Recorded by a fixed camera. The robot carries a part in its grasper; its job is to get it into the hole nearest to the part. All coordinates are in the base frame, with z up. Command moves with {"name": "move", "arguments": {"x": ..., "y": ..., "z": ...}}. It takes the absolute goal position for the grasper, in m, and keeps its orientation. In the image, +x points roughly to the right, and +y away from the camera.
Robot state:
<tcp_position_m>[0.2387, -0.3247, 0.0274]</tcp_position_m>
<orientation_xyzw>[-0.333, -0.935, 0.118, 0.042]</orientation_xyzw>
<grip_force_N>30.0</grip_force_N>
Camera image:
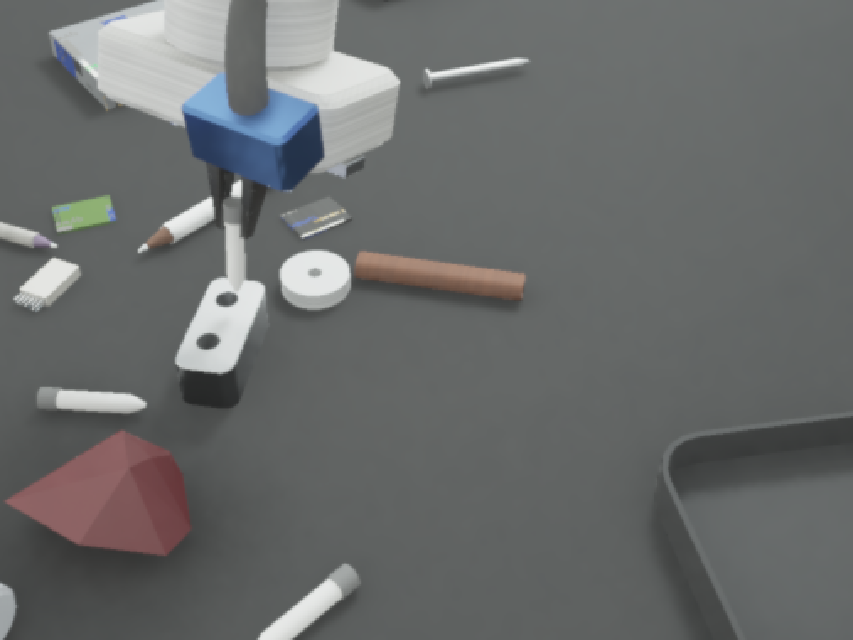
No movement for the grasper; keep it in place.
{"name": "move", "arguments": {"x": 0.2387, "y": -0.3247, "z": 0.0274}}
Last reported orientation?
[-0.333, -0.935, 0.118, 0.042]
